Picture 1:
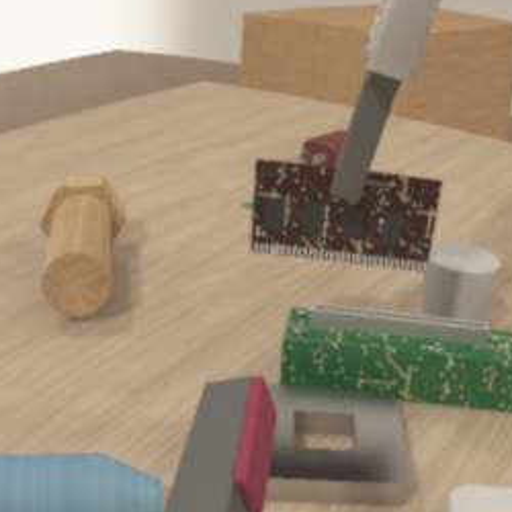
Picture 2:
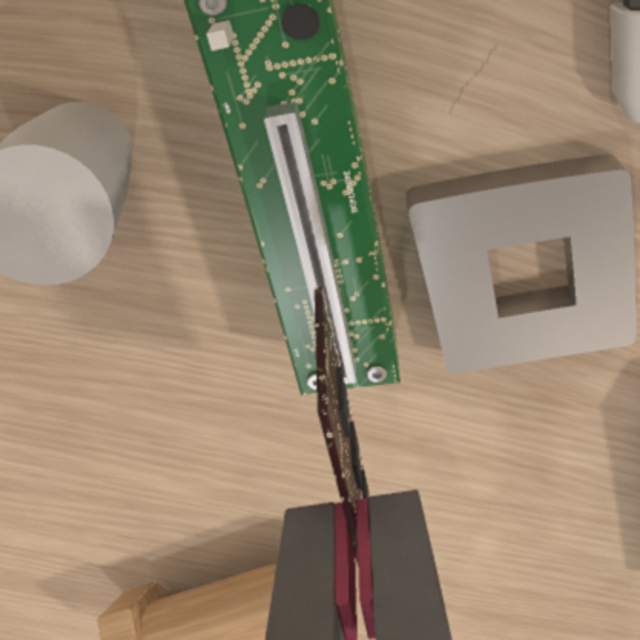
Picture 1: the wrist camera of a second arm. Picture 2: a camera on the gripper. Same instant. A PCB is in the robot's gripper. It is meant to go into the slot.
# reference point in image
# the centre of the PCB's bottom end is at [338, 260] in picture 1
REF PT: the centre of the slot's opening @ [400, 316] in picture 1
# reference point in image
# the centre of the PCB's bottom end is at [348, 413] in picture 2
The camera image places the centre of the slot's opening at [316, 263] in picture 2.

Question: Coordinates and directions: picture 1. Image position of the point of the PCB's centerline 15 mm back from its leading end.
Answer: [343, 223]

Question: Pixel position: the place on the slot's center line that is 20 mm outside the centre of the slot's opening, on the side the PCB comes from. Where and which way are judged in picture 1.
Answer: [407, 268]

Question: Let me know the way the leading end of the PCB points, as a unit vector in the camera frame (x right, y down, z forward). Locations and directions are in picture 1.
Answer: [-0.10, 0.80, 0.59]

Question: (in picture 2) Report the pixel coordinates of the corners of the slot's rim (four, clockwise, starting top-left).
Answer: [277, 129], [287, 127], [346, 374], [337, 375]

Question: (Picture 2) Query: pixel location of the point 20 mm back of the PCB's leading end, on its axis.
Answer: [352, 481]

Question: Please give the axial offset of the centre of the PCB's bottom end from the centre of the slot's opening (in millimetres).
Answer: 21

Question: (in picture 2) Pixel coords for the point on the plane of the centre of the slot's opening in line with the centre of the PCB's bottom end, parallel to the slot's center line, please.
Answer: [347, 353]

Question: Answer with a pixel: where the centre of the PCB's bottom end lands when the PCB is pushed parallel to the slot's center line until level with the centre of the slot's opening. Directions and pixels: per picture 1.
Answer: [333, 311]

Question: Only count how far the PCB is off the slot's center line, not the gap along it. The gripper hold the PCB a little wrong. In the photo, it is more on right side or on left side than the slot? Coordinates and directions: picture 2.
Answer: Right side

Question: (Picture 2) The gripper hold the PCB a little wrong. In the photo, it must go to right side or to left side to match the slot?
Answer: Left side

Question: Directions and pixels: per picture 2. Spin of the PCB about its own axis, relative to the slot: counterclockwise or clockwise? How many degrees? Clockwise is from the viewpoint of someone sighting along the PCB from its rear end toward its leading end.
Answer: 0 degrees

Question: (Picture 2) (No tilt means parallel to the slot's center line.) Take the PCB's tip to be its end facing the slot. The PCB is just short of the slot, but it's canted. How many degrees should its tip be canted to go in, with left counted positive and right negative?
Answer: -2°

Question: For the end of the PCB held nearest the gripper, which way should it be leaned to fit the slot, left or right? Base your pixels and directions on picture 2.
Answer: left

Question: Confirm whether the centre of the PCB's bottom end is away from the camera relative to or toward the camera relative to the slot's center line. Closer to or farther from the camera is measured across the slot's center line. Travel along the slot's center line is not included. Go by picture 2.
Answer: away

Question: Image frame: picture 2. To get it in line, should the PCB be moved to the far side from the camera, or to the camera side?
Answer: To the camera side, 25 mm.

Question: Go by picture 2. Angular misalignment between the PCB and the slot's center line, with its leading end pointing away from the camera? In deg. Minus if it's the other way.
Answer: 1

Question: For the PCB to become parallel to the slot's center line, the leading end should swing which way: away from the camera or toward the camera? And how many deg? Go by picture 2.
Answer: 1 degree toward

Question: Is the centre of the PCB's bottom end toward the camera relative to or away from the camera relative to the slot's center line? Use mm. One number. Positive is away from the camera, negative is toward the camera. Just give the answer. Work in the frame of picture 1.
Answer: -3
